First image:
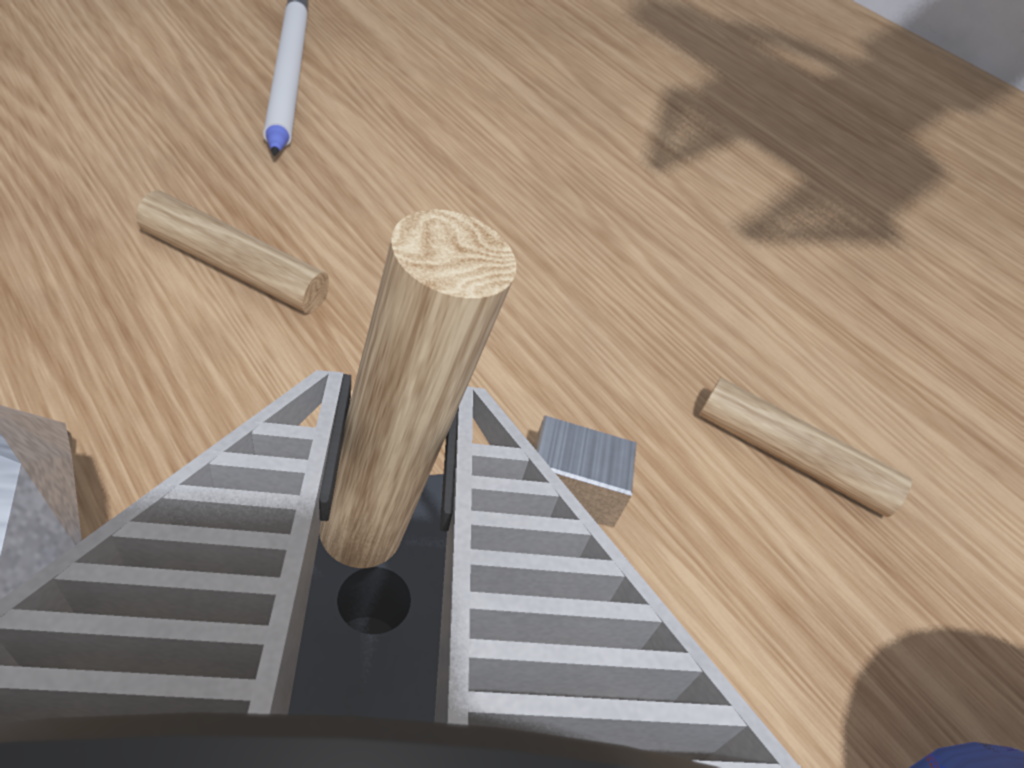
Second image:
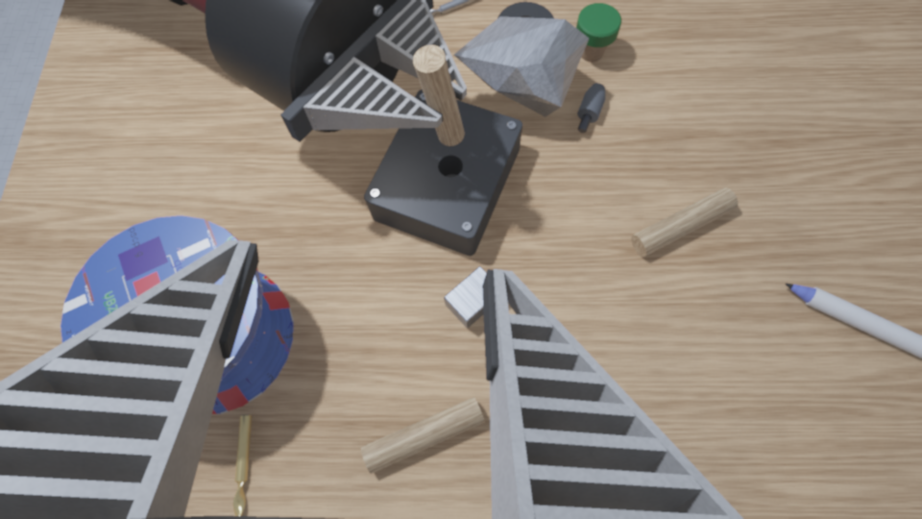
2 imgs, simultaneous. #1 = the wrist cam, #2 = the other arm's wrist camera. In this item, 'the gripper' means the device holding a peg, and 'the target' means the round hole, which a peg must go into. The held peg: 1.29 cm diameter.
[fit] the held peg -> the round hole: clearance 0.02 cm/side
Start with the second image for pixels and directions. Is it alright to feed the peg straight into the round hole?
Not yet. Tilt the peg's upper end 6 deg right and 2 deg away from the camera, pivoting on its leading end. Move the peg 2 mm left and 4 mm towards the camera. Then push it straight in.
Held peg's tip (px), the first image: (361, 529)
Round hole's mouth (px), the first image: (374, 599)
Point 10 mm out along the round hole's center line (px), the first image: (379, 572)
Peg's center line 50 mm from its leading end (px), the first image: (435, 309)
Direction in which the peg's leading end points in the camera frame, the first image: [-0.31, 0.62, 0.72]
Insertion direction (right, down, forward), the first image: [-0.21, 0.68, 0.70]
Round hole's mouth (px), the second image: (450, 166)
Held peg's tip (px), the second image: (451, 134)
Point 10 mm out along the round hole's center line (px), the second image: (449, 156)
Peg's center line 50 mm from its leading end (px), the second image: (432, 71)
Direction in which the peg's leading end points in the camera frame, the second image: [0.14, 0.31, 0.94]
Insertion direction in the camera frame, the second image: [0.03, 0.36, 0.93]
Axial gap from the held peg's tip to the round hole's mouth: 24 mm
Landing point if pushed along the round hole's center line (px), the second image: (453, 159)
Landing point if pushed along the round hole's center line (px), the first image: (351, 602)
